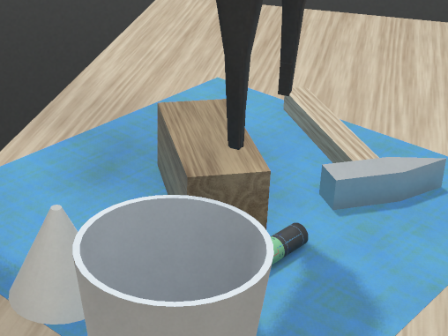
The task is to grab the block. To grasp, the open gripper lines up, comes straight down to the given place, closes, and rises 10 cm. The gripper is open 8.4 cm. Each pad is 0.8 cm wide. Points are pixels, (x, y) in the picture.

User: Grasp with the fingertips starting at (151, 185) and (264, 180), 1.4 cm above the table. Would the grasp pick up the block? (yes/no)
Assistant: yes
